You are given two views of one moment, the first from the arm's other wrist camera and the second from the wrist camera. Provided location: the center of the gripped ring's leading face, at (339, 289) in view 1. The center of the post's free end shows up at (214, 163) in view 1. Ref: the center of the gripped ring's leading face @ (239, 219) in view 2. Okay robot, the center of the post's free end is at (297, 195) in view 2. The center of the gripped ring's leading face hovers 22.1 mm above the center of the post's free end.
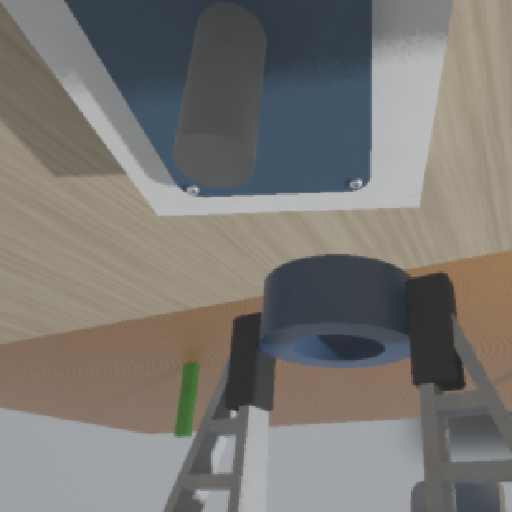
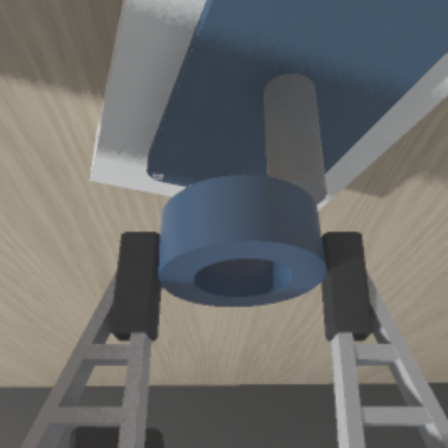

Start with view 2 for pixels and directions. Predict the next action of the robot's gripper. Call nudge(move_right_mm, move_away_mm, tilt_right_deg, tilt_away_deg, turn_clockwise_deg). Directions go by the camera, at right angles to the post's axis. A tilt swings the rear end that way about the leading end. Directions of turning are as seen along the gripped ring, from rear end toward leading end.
nudge(14.8, 27.9, -2, 1, 0)
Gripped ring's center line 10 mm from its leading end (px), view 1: (338, 330)
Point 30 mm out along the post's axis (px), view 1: (196, 288)
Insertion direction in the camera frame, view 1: [0.01, -0.92, 0.38]
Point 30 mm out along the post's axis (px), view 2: (305, 292)
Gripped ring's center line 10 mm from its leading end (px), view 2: (241, 260)
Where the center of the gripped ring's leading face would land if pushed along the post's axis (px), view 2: (238, 138)
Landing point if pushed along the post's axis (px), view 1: (340, 208)
